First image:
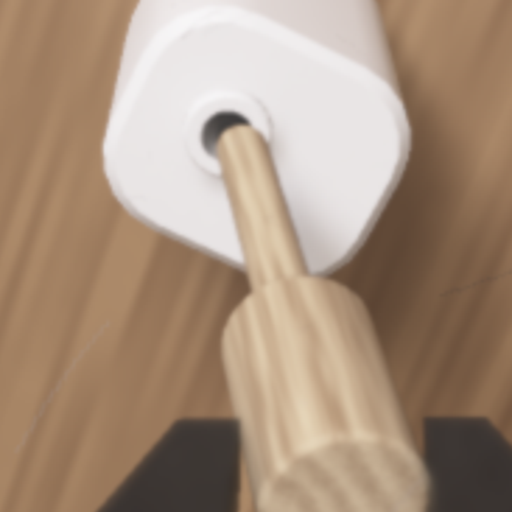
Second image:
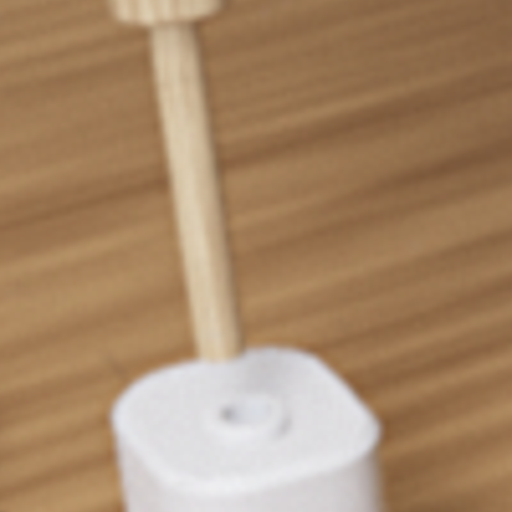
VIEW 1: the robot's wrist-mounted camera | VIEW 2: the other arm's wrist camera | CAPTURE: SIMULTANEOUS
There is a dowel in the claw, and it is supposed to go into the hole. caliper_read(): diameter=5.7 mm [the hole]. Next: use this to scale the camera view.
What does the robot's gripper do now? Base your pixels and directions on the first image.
Tilt the dowel's back end 7° to the left and 5° toward the viewer, pivoting on its leading end. Shift the dowel 1.5 mm to the left and 1.1 mm away from the viewer. Then push it straight in.

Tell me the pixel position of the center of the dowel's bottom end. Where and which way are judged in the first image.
[242, 150]

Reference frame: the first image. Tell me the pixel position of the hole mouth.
[227, 137]

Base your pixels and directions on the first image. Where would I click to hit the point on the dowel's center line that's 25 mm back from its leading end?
[276, 268]

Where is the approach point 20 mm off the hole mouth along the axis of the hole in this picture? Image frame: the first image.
[225, 206]

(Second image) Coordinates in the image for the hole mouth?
[246, 412]

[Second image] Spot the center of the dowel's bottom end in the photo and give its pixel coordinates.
[222, 355]

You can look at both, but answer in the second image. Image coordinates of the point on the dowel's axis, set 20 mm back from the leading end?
[196, 178]

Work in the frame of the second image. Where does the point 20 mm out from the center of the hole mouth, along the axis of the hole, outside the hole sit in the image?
[226, 248]

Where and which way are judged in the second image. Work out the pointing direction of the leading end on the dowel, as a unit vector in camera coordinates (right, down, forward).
[0.08, 0.91, 0.40]

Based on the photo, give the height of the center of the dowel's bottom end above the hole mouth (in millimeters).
7.2

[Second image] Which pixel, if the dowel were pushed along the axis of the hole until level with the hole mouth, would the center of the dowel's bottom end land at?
[229, 412]

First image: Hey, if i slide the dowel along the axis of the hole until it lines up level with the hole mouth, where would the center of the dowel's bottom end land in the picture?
[242, 126]
